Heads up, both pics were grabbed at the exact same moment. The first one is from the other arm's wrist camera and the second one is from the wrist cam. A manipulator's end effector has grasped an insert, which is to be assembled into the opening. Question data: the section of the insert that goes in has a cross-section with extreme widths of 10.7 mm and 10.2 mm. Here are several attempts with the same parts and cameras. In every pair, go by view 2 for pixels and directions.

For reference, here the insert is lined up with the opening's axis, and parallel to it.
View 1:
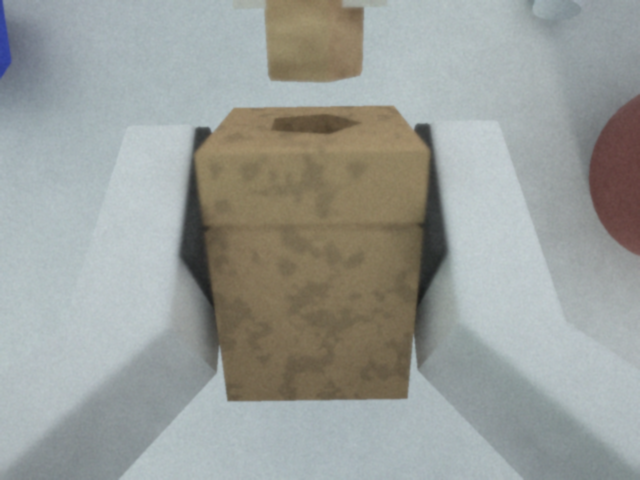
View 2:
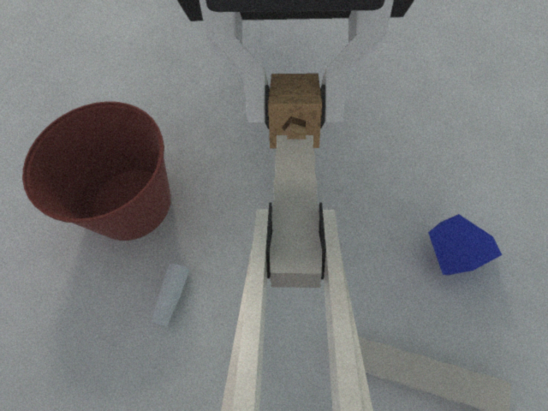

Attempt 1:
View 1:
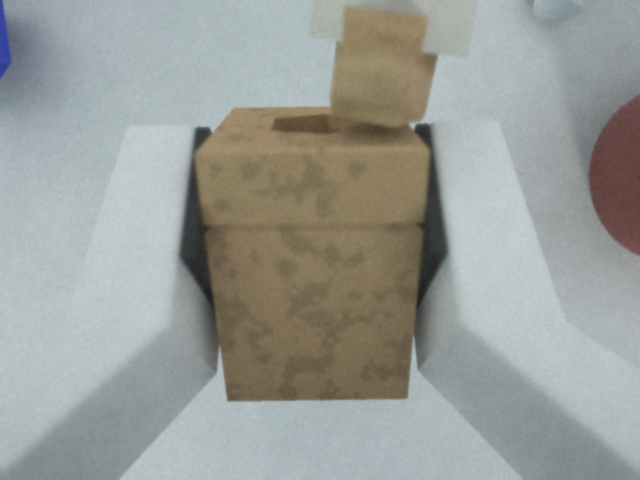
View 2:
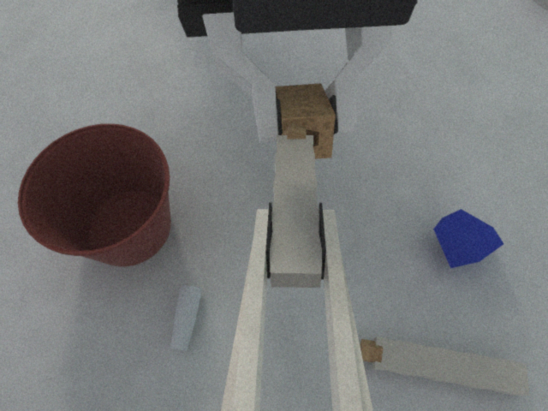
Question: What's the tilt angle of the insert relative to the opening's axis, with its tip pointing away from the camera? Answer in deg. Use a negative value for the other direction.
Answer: 2
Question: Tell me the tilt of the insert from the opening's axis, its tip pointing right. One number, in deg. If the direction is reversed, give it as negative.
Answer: 8
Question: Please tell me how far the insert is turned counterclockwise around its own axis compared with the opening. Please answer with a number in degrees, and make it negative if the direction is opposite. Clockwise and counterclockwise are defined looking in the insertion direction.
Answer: 0
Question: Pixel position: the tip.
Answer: (294, 133)
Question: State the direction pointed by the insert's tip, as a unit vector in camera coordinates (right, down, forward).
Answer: [0.05, -0.64, 0.76]
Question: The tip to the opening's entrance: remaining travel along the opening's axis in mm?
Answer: 1.8 mm

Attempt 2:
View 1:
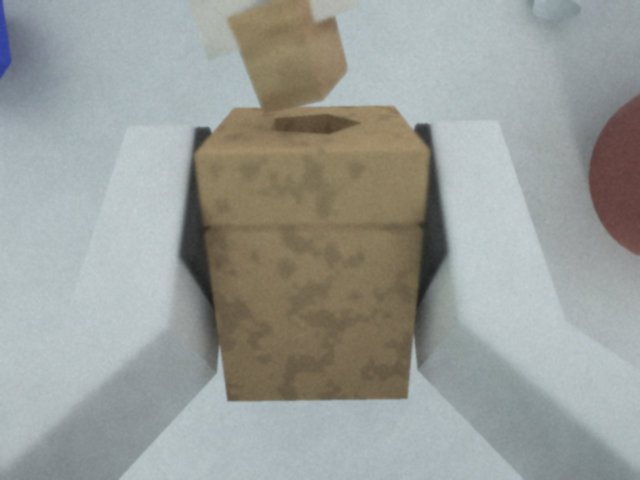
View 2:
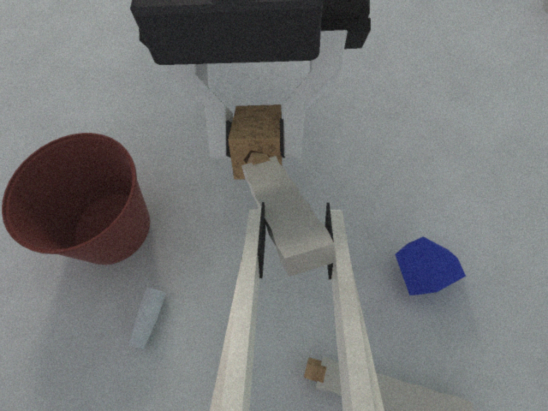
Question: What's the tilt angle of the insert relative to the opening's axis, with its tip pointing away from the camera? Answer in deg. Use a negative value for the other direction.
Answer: 16
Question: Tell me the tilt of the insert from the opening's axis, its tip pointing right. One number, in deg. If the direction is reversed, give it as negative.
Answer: -13
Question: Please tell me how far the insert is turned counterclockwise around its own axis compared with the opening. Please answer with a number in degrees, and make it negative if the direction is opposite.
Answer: 8
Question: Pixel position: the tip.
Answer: (257, 162)
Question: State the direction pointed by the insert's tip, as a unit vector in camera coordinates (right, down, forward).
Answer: [-0.21, -0.42, 0.88]
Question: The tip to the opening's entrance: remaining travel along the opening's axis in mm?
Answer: 4.1 mm

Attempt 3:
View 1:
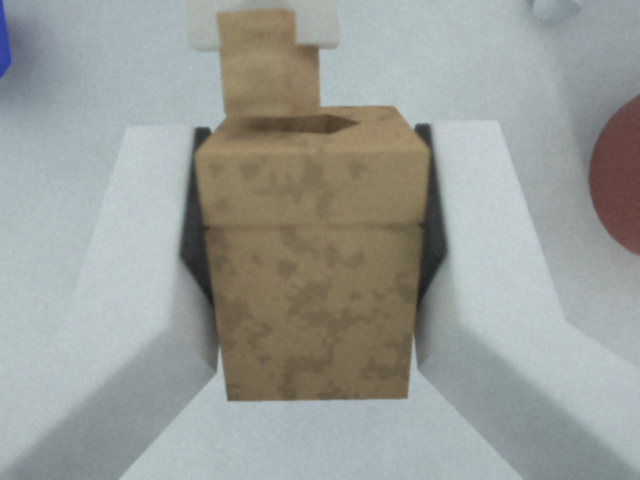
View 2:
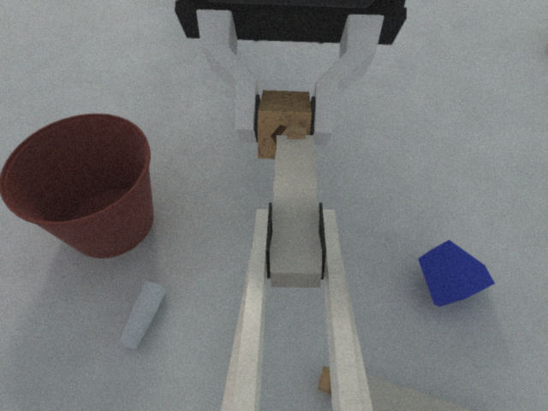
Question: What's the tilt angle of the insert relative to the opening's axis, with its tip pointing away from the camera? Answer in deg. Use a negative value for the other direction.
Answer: -9
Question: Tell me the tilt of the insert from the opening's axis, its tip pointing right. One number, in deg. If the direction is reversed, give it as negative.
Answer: 0
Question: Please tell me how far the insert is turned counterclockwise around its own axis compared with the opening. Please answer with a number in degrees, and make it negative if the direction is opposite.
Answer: 3
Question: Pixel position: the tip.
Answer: (294, 133)
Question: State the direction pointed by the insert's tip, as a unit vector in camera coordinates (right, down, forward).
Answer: [0.05, -0.64, 0.76]
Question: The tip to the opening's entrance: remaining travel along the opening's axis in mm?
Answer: 1.5 mm
